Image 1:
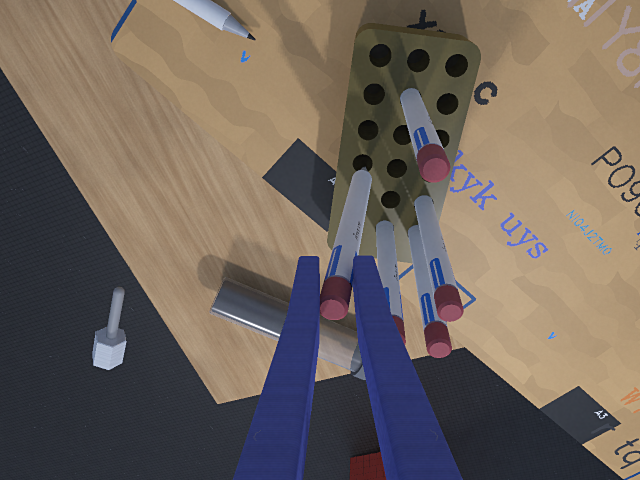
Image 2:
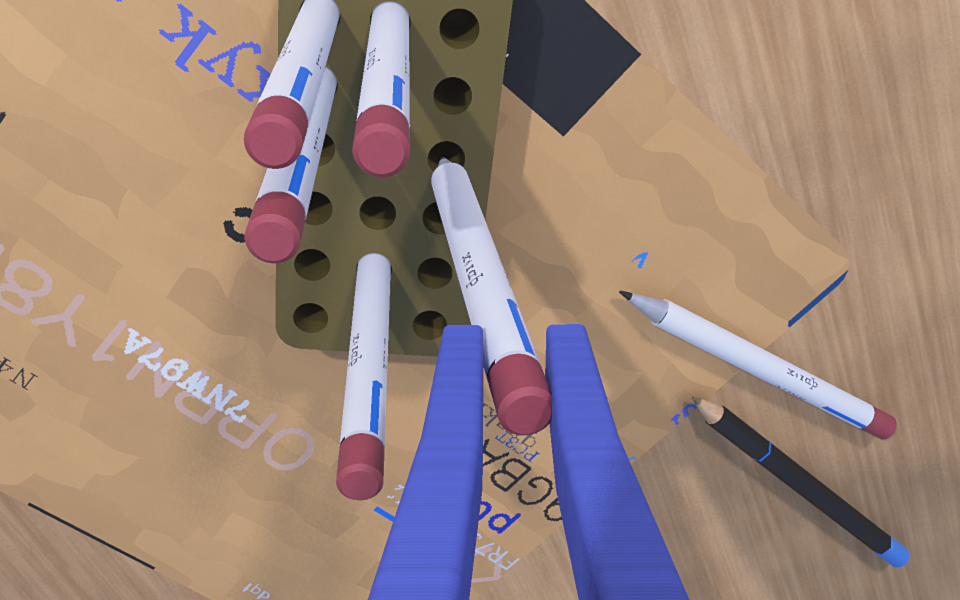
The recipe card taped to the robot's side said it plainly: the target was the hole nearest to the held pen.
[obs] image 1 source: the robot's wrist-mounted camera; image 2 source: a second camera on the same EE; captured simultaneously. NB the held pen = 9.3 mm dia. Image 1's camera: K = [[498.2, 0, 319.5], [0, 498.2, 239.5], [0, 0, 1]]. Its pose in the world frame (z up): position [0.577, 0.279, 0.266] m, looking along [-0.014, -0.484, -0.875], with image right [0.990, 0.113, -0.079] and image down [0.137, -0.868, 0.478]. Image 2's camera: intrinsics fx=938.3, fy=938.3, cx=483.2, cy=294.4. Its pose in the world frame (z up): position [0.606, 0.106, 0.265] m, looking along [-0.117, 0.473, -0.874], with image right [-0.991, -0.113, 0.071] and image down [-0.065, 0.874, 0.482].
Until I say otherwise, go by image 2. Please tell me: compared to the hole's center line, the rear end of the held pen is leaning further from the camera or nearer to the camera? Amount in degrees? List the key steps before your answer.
If it were straight, the held pen would be seen about 21° from end-on
It's seen about 21° from end-on
Its rear end leans 21 - 21 = 0°
Answer: 0°

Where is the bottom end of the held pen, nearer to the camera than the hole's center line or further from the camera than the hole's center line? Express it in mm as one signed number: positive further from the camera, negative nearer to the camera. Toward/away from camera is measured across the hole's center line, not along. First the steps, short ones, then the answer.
Image 2: leading end at x=442, y=158, hole at x=446, y=159
Image 1: leading end at x=364, y=167, hole at x=362, y=163
Let g be the gap along the axis, d the offset away from image 2's camera, and s the offset to the right in image 2
s ≈ -1.0 mm
In image 2 it looks -0.2 mm out along the axis: 0.35 g + 0.94 d + 0.01 s = -0.2
In image 1 it looks 1.6 mm out along the axis: 0.34 g - 0.94 d + 0.04 s = 1.6
Solving: g = 2.1 mm, d = -1.0 mm
Answer: -1.0

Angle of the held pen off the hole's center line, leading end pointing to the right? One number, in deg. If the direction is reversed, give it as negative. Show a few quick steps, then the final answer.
Leading end at x=442, y=158
50 mm back along its center line: x=468, y=236
If it were straight, that would be at x=450, y=239
The difference has a component of 18.6 px to the right
At about 4.57 px/mm, that's 18.6 / 4.57 = 4.1 mm
Its rear end leans asin(4.1 / 50) = 5° that way, so its leading end points to the left
Answer: -5
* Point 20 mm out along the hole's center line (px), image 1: x=362, y=178
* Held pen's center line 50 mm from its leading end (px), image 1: x=354, y=210
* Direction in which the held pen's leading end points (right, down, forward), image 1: [0.16, -0.48, 0.86]
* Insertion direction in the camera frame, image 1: [0.08, -0.48, 0.87]
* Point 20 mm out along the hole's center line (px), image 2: x=449, y=187
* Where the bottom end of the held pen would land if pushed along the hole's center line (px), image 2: x=442, y=155
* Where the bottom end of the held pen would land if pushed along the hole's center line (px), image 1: x=364, y=165

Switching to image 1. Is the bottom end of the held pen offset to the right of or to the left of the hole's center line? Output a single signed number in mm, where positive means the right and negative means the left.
1.1

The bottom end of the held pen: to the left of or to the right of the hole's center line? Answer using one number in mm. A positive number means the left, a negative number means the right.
-1.1
